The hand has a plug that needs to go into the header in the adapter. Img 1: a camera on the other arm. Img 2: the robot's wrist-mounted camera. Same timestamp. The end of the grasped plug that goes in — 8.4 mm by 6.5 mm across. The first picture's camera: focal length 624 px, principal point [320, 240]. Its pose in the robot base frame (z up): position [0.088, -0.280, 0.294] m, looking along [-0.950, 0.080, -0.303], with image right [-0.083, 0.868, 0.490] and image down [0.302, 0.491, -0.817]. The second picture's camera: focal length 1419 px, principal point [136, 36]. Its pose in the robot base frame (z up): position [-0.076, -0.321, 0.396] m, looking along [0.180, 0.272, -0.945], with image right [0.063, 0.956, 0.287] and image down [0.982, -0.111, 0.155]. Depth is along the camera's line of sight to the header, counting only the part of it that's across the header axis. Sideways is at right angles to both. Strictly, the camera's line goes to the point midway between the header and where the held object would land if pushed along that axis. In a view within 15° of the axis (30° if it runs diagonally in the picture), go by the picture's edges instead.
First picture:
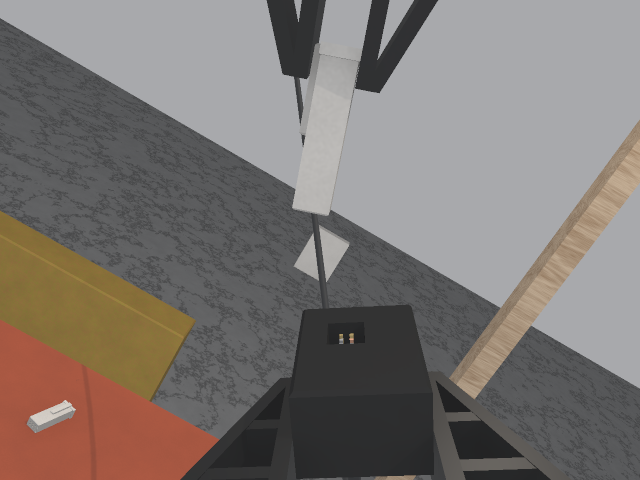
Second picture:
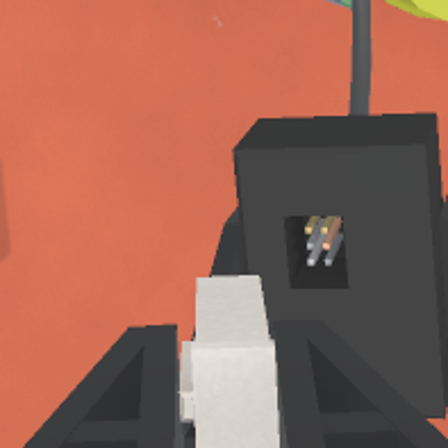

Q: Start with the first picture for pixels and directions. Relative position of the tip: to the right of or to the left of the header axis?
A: Left

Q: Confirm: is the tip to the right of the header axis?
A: No

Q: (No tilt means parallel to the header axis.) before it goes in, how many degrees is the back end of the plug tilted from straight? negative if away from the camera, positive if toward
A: -5°

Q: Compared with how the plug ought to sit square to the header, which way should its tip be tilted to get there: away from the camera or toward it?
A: Away from the camera

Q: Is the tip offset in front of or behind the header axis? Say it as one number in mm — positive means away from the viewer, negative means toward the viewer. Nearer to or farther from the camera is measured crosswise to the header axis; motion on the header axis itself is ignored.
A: 1.9

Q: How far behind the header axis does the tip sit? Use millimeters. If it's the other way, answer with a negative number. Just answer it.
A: 1.9

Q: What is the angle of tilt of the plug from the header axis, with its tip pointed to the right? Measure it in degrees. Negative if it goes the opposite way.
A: -15

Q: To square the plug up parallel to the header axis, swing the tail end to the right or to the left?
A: Left
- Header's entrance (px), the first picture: [345, 332]
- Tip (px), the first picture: [311, 209]
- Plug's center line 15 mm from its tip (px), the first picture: [327, 127]
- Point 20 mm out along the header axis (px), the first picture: [339, 232]
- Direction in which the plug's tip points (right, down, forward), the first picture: [-0.19, 0.96, 0.20]
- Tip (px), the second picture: [229, 315]
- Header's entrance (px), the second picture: [316, 252]
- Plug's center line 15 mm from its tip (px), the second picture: [232, 358]
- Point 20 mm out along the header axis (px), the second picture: [284, 315]
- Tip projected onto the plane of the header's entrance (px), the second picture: [274, 240]
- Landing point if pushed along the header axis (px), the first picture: [320, 330]
